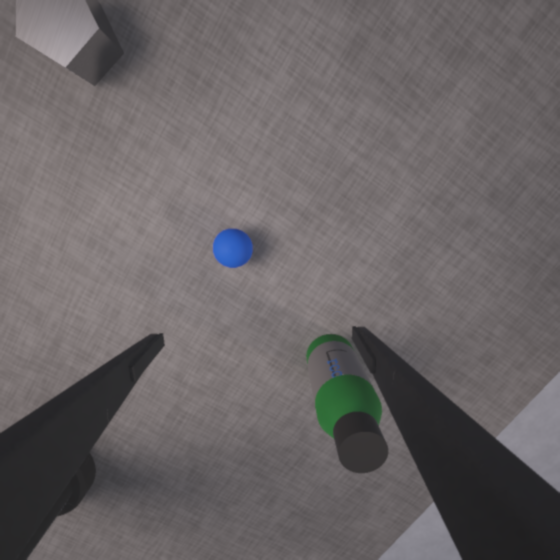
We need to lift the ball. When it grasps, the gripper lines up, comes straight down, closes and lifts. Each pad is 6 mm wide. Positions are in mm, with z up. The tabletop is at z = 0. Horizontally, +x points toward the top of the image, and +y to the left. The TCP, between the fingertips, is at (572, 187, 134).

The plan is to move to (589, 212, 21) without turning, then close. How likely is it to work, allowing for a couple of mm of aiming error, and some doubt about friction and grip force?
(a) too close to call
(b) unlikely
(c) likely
a
